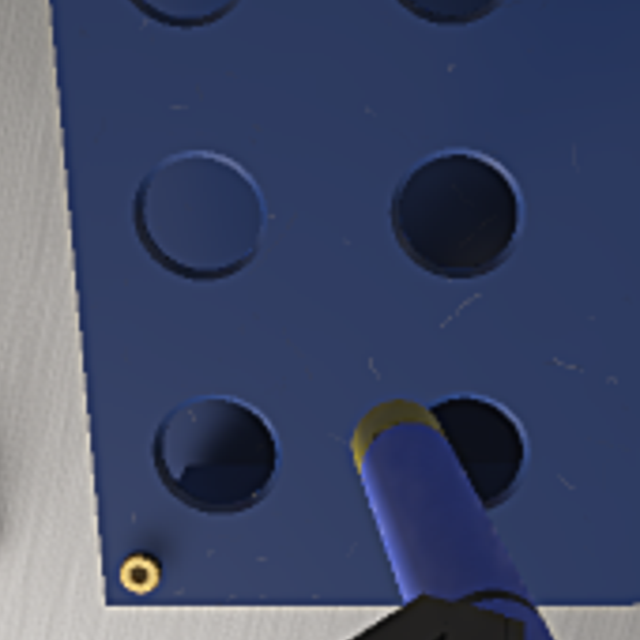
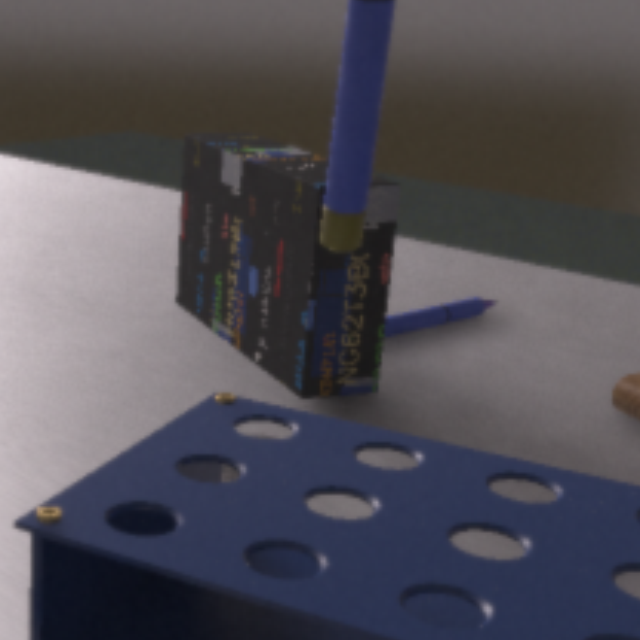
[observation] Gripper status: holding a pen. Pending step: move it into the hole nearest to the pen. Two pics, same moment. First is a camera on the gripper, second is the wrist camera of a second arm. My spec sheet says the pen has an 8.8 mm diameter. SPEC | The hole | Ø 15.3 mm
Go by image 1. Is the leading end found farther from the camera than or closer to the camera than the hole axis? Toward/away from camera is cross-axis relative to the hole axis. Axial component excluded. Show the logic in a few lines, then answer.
Image 1: leading end at [396, 440], hole at [457, 214]
Image 2: leading end at [340, 245], hole at [340, 501]
Let g be the gap along the axis, d the offset away from image 1's camera, and s the offset to the right in image 1
s ≈ 0.2 mm
In image 1 it looks 22.9 mm out along the axis: 0.28 g + 0.96 d = 22.9
In image 2 it looks 54.2 mm out along the axis: 0.91 g + 0.23 d - 0.34 s = 54.2
Solving: g = 57.9 mm, d = 7.0 mm
Answer: Farther
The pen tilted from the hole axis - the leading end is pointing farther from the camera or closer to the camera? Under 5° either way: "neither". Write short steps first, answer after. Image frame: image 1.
Leading end at [396, 440]
30 mm back along its center line: [440, 541]
If it were straight, that would be at [356, 583]
The difference has a component of 57.3 px closer to the camera
At about 11.06 px/mm, that's 57.3 / 11.06 = 5.2 mm
Its rear end leans asin(5.2 / 30) = 10° that way, so its leading end points farther from the camera
Answer: Farther
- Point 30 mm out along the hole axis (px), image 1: [437, 288]
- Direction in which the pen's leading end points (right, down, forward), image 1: [-0.21, -0.16, 0.96]
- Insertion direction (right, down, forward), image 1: [0.02, -0.28, 0.96]
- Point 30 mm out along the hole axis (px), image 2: [354, 376]
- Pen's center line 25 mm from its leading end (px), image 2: [354, 134]
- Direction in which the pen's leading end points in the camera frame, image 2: [0.00, 0.83, 0.55]
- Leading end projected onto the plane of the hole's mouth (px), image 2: [316, 492]
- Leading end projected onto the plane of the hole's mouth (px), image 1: [445, 263]
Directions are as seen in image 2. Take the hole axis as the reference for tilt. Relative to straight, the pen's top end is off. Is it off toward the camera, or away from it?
toward
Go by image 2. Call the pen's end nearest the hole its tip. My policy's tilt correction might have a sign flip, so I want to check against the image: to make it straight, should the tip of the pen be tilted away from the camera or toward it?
The tip should be tilted toward the camera.
